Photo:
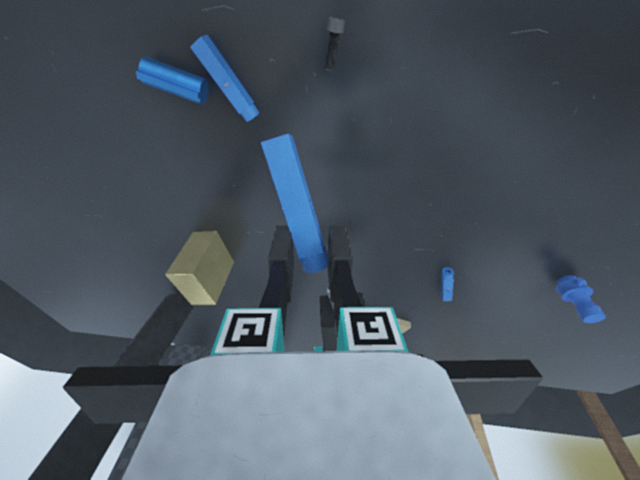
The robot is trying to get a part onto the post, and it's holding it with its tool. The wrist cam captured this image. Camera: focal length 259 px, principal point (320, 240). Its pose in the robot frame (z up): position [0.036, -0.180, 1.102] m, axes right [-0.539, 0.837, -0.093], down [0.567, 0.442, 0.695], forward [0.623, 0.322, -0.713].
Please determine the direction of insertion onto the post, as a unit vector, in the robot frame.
[0.66, 0.73, 0.14]
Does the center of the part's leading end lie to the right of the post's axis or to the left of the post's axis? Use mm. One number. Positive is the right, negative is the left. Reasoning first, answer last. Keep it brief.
Leading end at (316, 266), post at (332, 287)
Gap along the axis ≈ 19.3 mm
Pushed straight on, it lands at (325, 292)
Its miss has a component of 7.6 px to the left
Scale that way ≈ 1.76 px/mm
Offset = 7.6 / 1.76 = 4.3 mm
Final answer: -4.3
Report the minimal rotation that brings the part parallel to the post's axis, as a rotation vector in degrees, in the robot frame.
[-12, 11, -5]
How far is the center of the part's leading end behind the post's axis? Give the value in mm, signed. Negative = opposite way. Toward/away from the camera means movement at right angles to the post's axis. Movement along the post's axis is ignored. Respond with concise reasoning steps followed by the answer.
Leading end at (316, 266), post at (332, 287)
Gap along the axis ≈ 19.3 mm
Pushed straight on, it lands at (325, 292)
Its miss has a component of 2.3 px toward the viewer
Scale that way ≈ 1.25 px/mm
Offset = 2.3 / 1.25 = 1.8 mm
Final answer: -1.8
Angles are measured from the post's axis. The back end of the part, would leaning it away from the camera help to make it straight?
No
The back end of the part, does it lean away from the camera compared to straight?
Yes
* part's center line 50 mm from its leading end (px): (287, 172)
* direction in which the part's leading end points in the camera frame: [0.27, 0.92, 0.28]
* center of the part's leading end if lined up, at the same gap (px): (324, 262)
